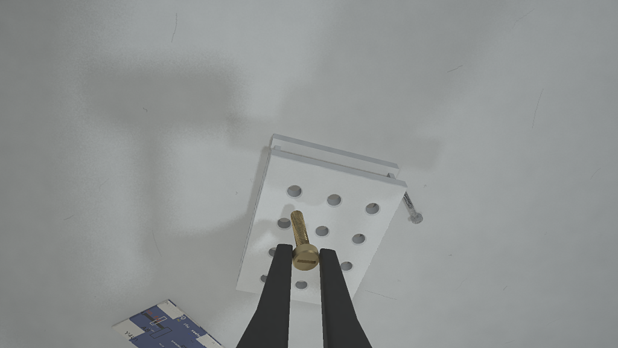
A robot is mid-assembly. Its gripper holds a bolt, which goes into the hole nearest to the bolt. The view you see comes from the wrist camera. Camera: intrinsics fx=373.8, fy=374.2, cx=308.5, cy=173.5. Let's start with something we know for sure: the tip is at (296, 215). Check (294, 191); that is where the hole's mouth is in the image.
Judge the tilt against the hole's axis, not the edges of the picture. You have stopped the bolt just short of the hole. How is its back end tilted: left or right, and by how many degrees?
Right, 8°

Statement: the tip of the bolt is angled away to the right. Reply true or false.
false

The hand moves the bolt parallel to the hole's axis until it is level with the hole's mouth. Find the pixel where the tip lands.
(296, 198)

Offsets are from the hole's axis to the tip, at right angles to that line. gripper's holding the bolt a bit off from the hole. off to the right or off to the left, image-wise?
to the right

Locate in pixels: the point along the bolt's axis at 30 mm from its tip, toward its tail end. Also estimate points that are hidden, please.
(306, 259)

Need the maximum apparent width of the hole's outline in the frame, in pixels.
14 px

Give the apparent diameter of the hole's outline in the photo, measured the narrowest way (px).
12 px

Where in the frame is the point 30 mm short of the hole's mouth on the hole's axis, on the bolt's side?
(293, 229)

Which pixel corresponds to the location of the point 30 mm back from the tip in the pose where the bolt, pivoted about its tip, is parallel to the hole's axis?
(296, 259)

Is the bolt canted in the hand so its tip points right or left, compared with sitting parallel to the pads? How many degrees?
Left, 10 degrees

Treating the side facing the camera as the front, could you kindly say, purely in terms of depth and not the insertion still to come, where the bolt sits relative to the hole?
Behind it

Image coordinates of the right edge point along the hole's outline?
(301, 191)
